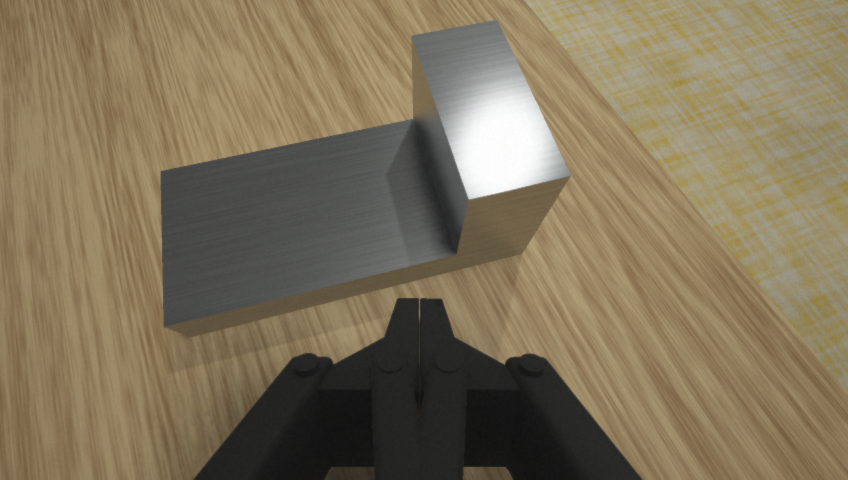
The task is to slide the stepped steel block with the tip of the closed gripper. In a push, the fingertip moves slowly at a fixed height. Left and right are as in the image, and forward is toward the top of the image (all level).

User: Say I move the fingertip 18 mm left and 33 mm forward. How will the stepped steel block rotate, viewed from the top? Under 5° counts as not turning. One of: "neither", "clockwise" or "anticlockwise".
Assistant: clockwise

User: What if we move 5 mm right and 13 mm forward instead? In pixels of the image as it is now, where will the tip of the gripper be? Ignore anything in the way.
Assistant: [440, 284]

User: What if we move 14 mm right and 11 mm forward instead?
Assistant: [475, 290]

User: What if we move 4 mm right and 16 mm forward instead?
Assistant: [435, 271]
